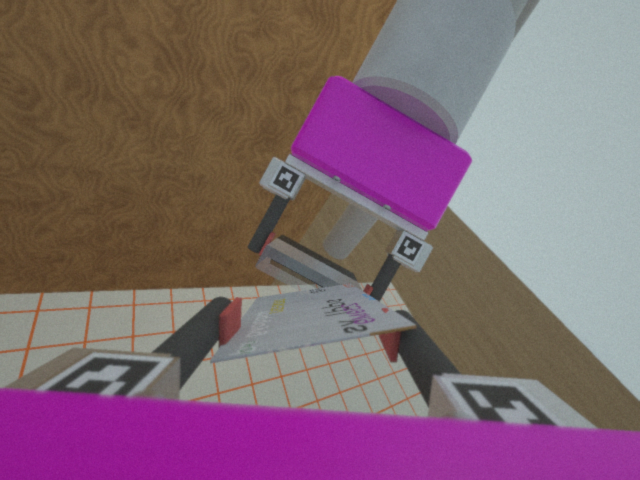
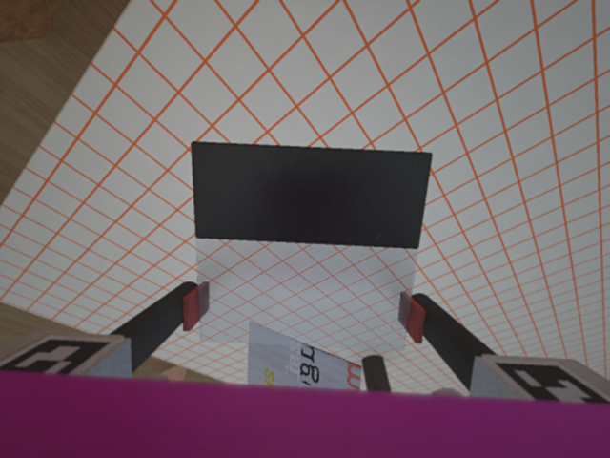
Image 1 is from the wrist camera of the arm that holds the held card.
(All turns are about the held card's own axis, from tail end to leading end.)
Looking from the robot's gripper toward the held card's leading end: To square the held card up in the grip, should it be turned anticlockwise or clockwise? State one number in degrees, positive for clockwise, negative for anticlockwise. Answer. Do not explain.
12
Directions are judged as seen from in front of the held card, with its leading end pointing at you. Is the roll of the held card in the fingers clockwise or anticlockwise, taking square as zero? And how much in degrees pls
clockwise, 12 degrees
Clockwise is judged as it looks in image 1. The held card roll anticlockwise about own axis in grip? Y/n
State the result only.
yes
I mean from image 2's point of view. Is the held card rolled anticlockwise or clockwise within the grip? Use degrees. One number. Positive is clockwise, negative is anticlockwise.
12
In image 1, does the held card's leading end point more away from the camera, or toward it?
away
